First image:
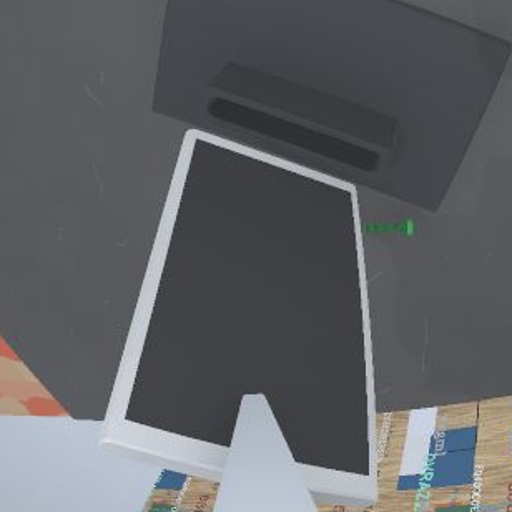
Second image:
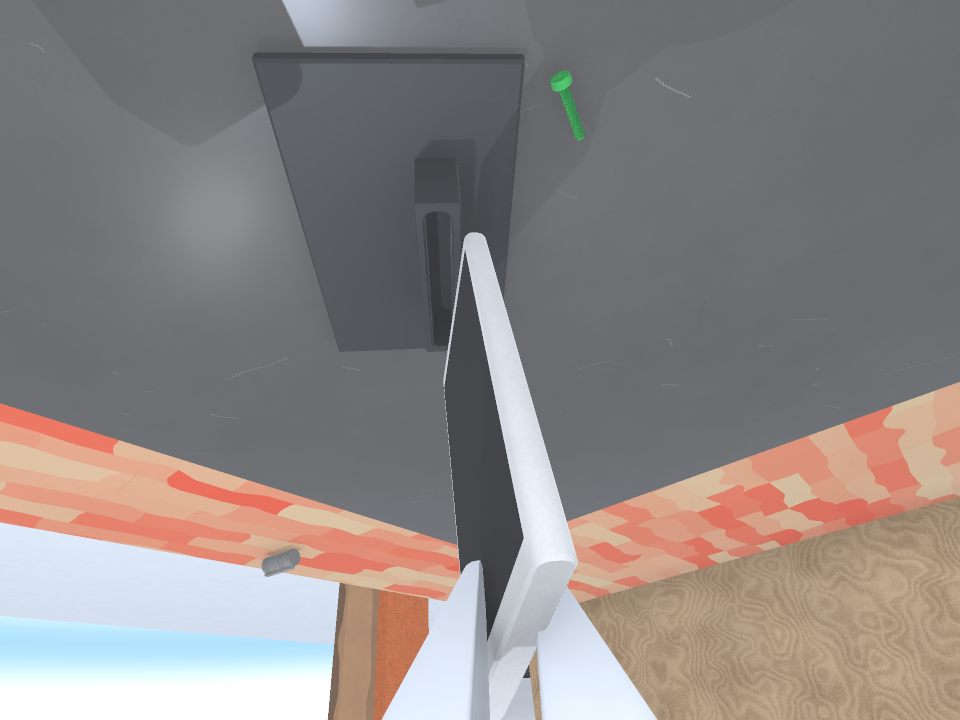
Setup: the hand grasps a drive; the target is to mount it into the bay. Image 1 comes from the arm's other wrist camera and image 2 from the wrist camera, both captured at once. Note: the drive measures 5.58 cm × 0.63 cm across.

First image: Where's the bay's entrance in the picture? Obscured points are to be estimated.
(292, 134)
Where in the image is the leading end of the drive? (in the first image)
(272, 163)
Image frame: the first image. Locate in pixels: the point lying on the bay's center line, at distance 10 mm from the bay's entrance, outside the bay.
(285, 150)
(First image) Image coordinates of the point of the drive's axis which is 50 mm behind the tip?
(264, 287)
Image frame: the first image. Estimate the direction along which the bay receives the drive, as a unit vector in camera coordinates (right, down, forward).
[0.38, -0.51, 0.77]
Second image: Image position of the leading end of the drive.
(462, 316)
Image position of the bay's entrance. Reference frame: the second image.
(441, 289)
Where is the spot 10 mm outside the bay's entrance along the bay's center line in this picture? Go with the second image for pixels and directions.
(442, 312)
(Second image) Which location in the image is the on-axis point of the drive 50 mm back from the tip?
(480, 432)
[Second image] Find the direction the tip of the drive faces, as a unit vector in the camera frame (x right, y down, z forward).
[-0.12, -0.61, 0.78]
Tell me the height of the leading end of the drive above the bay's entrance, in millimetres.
9.8 mm
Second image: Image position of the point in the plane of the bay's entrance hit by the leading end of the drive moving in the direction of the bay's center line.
(460, 294)
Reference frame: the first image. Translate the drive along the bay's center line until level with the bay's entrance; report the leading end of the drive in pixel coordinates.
(280, 148)
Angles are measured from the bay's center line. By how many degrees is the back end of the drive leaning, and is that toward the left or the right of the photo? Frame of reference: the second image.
2°, toward the right.
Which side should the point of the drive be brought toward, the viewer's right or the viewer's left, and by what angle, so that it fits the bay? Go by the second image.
The viewer's right, 2°
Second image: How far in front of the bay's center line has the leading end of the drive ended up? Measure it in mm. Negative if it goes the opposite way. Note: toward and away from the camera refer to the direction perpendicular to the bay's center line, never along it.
-2.7
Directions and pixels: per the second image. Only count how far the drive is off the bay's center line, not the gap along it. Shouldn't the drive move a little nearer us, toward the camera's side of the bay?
Yes
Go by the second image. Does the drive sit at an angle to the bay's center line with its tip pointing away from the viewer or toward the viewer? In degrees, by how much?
Away, 14 degrees
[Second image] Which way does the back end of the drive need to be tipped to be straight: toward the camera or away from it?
The back end needs to be tipped away from the camera.
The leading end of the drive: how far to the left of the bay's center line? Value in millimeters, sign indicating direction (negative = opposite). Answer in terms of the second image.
-6.2
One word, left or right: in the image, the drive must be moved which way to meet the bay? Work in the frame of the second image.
left
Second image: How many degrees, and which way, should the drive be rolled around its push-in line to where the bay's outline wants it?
9° counterclockwise.
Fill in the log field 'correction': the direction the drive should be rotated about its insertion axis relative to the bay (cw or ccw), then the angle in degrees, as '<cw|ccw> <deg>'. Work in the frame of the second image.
ccw 9
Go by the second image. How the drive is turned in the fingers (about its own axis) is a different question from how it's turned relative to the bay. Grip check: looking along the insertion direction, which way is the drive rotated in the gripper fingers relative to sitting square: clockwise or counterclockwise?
Clockwise
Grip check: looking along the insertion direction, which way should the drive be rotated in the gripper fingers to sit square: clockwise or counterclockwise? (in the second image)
Counterclockwise
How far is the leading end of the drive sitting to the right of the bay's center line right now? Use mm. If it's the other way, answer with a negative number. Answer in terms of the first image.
-1.6
